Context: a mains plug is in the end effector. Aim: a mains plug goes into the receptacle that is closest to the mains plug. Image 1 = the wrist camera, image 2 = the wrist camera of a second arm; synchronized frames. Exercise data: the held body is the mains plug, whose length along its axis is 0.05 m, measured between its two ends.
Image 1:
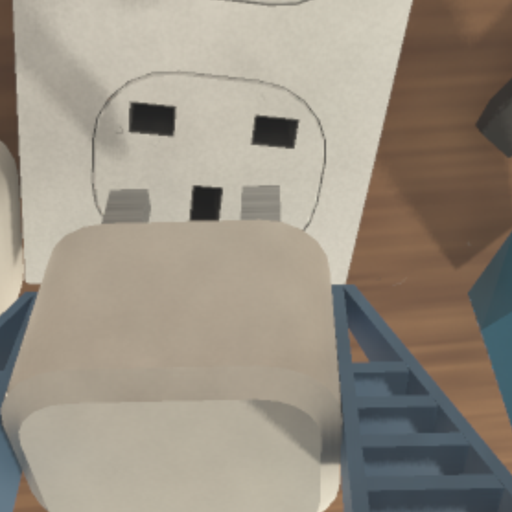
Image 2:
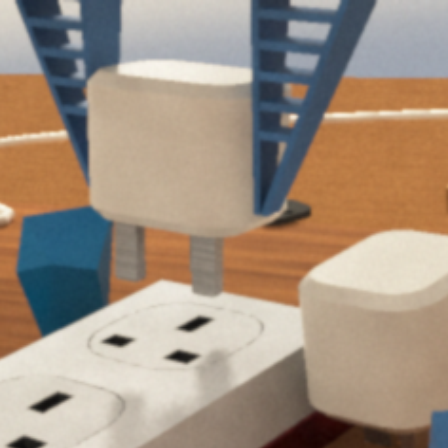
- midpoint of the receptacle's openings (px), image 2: [175, 334]

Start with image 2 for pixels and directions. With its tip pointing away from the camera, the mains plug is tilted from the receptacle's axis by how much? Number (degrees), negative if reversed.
-3

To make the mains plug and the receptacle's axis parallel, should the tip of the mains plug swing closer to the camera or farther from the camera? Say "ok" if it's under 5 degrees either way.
ok
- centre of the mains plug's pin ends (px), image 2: [188, 277]
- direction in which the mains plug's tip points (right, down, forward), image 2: [-0.04, 0.91, 0.41]

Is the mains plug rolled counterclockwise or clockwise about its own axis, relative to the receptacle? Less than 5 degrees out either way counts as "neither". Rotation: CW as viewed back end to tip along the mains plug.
counterclockwise
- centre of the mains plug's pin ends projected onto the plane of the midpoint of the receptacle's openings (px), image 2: [195, 325]
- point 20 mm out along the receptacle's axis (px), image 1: [211, 227]
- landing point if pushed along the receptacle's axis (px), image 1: [200, 204]

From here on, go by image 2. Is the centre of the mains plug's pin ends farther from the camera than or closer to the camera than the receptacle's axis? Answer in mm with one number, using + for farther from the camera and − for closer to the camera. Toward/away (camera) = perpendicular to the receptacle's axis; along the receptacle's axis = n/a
+4.0

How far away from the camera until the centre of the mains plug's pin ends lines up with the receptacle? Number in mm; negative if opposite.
-4.0

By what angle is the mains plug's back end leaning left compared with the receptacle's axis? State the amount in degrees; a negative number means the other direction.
-8

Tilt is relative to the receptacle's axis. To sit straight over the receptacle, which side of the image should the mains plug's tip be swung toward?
Right
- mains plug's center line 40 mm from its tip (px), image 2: [190, 113]
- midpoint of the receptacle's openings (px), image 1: [209, 173]
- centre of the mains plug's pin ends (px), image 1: [201, 239]
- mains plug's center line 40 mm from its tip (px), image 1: [183, 417]
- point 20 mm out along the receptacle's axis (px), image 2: [164, 259]
